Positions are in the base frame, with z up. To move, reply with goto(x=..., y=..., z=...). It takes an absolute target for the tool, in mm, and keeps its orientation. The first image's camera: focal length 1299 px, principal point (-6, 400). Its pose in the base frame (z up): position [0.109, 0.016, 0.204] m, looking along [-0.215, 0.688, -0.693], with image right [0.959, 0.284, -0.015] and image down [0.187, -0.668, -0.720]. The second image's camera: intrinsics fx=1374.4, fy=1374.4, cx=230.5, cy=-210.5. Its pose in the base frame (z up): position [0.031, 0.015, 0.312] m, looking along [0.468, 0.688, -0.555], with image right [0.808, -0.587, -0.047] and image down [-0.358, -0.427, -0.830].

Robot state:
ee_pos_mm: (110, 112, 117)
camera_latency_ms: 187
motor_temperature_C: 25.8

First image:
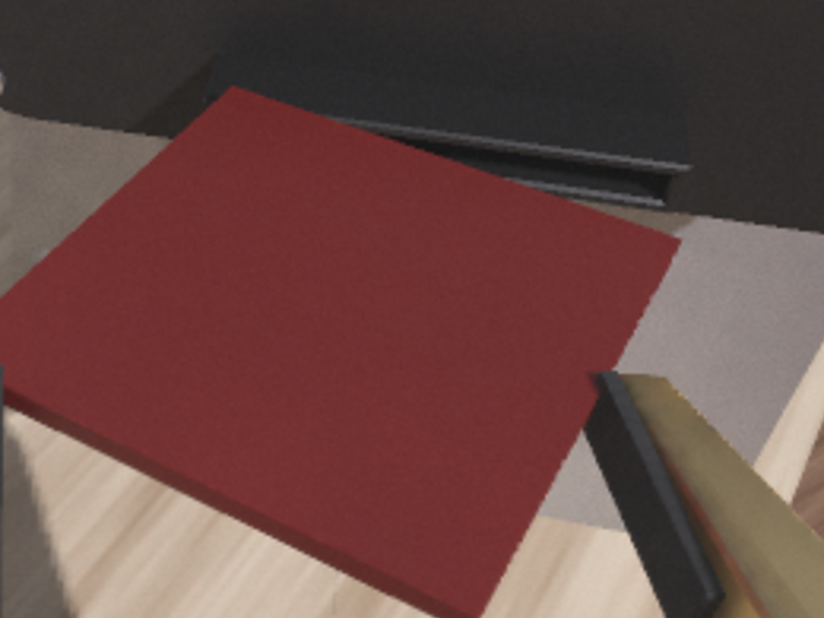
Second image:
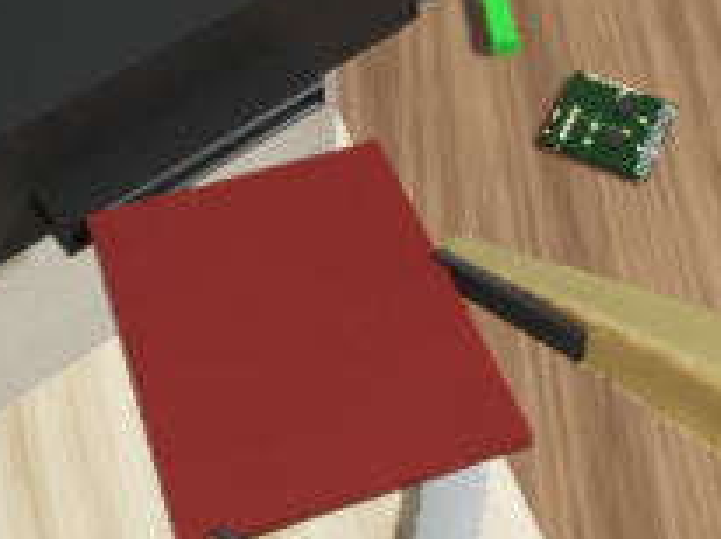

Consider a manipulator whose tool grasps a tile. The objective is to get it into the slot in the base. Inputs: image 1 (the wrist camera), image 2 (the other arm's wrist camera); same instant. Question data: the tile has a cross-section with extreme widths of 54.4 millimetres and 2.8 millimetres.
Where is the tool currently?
(110, 112, 117)
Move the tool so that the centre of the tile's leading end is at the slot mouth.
goto(x=110, y=122, z=112)
